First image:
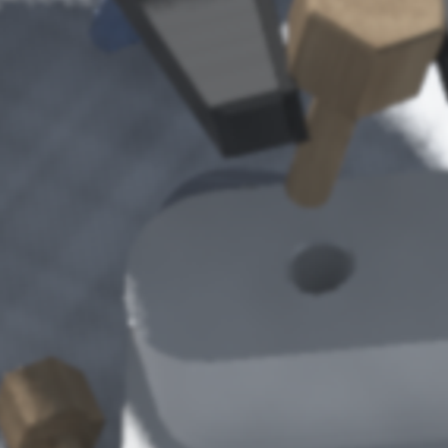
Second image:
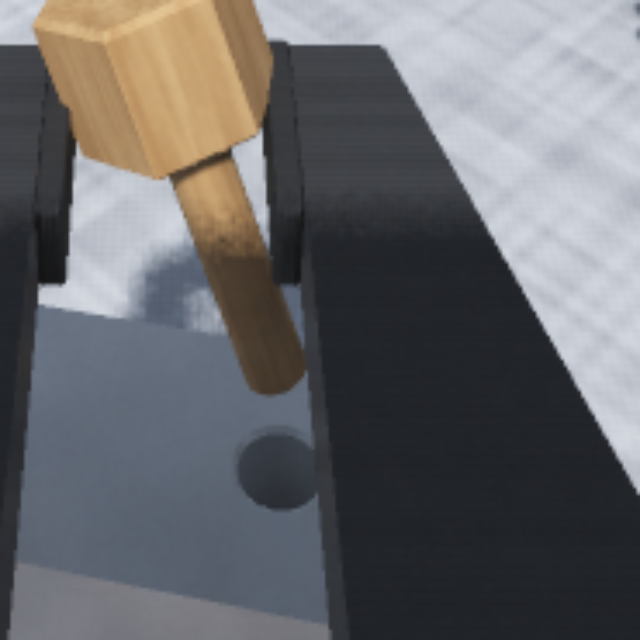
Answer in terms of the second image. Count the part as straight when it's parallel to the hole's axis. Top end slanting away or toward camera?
away
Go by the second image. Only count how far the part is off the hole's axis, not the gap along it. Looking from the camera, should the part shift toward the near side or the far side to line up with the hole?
Far side
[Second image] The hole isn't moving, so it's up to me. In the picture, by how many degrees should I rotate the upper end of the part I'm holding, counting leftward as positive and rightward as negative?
-19°
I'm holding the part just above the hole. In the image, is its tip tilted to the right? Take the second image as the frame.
Yes
